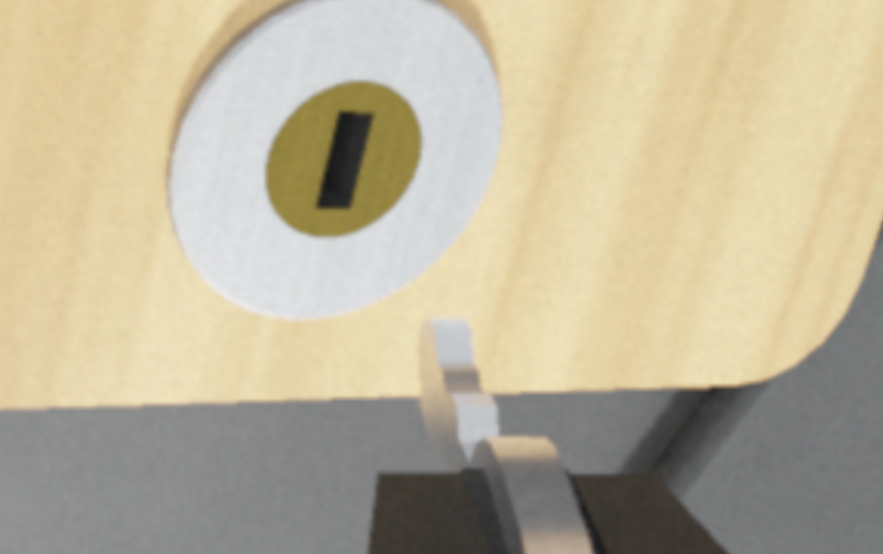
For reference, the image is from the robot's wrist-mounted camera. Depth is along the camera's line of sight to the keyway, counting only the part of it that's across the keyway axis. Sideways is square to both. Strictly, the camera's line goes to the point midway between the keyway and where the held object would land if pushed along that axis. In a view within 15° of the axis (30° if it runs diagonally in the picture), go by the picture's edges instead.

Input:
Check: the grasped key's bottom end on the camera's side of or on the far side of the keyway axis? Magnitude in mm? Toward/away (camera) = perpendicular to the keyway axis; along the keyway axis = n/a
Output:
Far side, 3.9 mm
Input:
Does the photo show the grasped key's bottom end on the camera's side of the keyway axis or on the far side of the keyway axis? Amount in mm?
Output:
Far side, 3.9 mm
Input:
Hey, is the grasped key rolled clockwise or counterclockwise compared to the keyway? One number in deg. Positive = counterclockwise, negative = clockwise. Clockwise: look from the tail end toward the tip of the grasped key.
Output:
10
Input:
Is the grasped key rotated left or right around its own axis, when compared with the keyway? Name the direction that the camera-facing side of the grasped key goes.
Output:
Left
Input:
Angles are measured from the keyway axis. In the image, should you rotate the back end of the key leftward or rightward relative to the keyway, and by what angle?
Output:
Rightward, 15°
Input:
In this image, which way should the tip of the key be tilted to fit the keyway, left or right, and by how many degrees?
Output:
Left, 15 degrees
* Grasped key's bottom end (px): [436, 335]
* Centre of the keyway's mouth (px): [344, 160]
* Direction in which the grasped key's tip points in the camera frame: [-0.04, -0.42, 0.91]
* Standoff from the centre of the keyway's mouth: 17.2 mm
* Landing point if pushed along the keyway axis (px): [333, 224]
